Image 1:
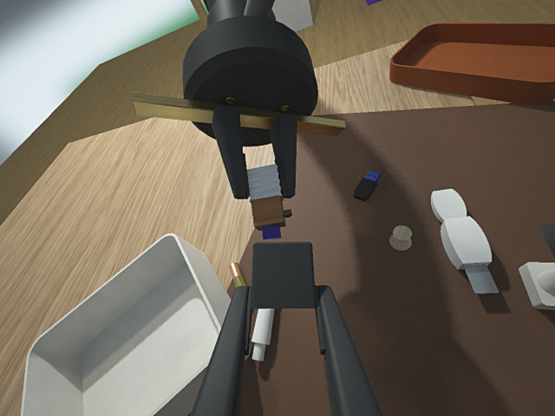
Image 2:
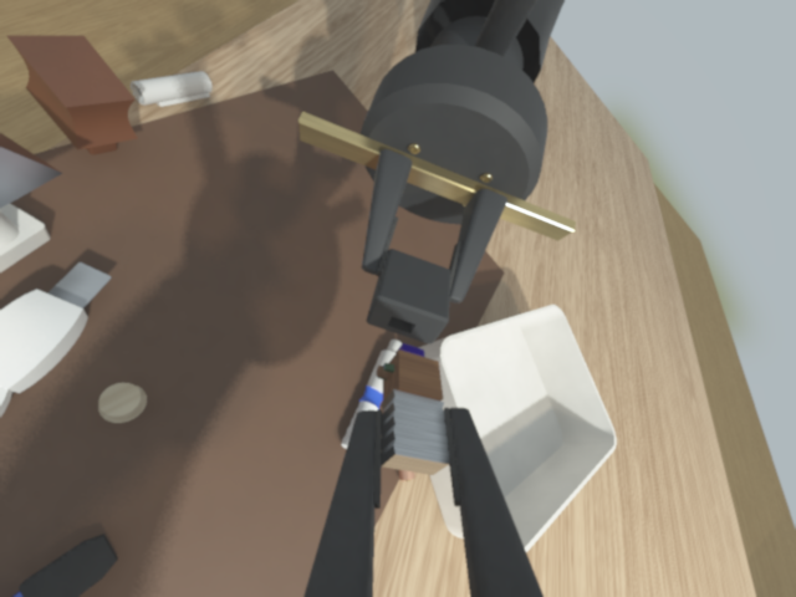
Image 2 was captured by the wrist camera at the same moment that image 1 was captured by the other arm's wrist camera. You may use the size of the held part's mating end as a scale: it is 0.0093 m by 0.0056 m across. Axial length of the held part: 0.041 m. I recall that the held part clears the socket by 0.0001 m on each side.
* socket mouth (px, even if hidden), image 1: [284, 245]
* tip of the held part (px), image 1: [272, 239]
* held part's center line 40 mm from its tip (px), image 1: [263, 171]
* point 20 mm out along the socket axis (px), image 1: [283, 208]
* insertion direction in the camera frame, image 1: [0.01, 0.93, -0.36]
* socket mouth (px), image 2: [401, 325]
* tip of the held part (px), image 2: [409, 350]
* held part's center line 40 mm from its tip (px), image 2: [415, 461]
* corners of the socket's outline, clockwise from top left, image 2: [391, 316], [416, 324], [410, 333], [387, 325]
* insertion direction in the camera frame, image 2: [0.14, -0.70, 0.70]
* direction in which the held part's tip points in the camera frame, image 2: [-0.01, -0.68, 0.73]
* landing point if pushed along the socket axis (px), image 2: [411, 339]
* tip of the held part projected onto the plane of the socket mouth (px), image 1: [272, 248]

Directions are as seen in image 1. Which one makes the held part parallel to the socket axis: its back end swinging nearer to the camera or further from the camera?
further

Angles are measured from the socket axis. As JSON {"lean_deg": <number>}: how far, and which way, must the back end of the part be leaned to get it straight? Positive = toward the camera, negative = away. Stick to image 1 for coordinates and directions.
{"lean_deg": -5}

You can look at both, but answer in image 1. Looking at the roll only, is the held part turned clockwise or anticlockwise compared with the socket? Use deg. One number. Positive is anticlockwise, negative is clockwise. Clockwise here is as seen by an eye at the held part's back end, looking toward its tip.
-7

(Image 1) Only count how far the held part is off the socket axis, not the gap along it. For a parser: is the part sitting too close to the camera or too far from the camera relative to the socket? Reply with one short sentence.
It is too far from the camera.

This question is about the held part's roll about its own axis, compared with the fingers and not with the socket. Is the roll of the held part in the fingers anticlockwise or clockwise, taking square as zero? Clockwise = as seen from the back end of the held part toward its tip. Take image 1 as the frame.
clockwise

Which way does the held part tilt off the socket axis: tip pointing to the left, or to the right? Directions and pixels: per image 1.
right

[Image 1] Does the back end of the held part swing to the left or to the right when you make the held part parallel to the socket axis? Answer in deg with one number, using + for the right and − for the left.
8

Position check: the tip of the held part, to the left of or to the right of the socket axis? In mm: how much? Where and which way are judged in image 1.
left, 6 mm

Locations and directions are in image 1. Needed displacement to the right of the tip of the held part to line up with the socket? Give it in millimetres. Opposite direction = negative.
6
